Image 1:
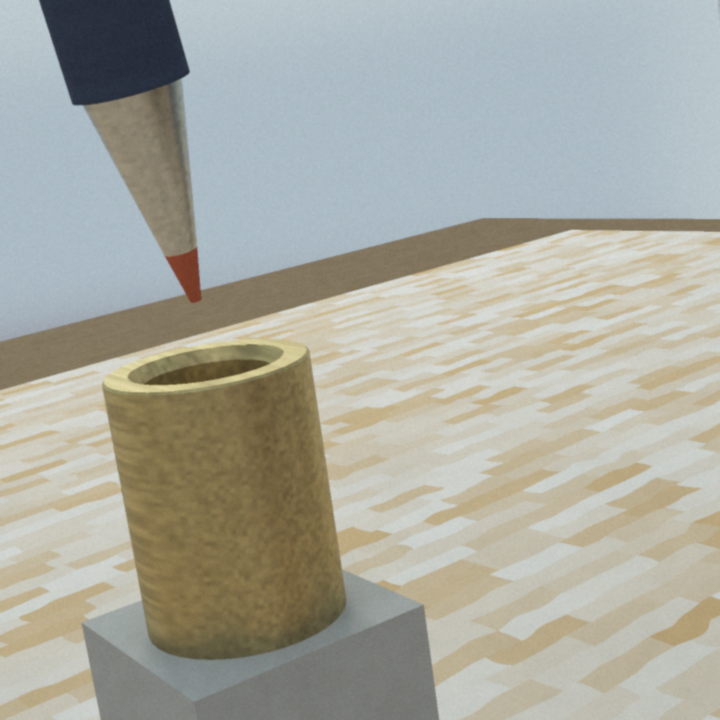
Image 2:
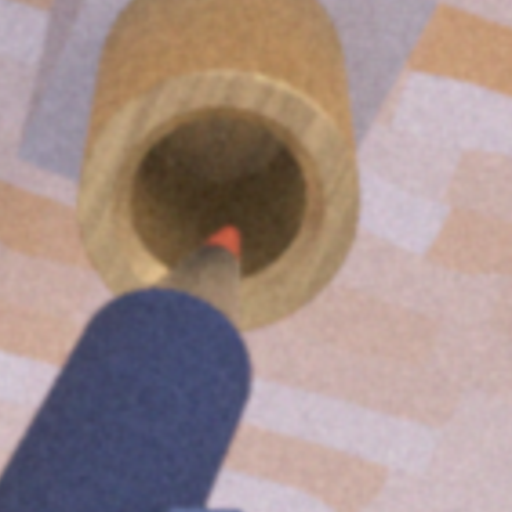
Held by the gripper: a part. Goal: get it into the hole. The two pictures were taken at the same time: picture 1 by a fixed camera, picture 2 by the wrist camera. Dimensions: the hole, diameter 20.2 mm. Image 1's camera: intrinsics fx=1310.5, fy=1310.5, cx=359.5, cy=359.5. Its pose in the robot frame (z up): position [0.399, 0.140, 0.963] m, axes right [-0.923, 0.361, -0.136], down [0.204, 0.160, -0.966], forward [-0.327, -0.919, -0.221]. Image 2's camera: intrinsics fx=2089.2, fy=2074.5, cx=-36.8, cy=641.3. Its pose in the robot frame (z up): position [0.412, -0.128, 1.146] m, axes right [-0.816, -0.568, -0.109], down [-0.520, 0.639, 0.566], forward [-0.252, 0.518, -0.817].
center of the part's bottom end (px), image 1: (195, 300)
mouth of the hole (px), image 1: (205, 363)
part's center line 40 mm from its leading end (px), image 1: (117, 42)
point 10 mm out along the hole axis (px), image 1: (195, 300)
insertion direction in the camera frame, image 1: [0.14, 0.97, 0.22]
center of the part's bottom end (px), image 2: (229, 235)
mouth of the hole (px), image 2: (217, 209)
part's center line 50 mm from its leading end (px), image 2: (123, 451)
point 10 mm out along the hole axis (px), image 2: (216, 245)
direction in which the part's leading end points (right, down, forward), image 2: [0.29, -0.55, 0.78]
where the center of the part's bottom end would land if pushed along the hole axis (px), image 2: (229, 200)
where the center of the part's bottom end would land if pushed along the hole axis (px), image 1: (206, 361)
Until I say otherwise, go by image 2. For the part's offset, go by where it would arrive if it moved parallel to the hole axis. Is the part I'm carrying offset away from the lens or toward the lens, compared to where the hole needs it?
It's offset toward the lens.
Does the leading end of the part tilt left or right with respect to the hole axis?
right
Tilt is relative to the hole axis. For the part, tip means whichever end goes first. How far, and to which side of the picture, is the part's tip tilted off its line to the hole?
11° to the right
